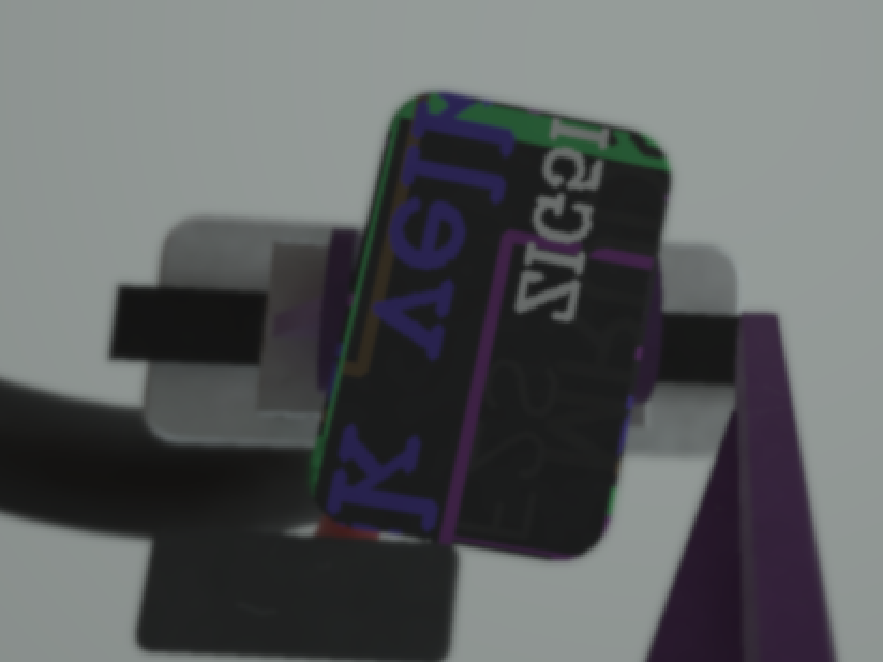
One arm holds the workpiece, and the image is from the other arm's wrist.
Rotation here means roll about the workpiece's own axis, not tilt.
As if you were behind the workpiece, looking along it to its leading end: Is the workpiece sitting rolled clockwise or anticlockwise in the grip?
Anticlockwise
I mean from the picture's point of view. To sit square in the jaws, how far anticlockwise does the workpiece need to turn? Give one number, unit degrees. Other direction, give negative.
8
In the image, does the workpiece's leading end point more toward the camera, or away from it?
Toward
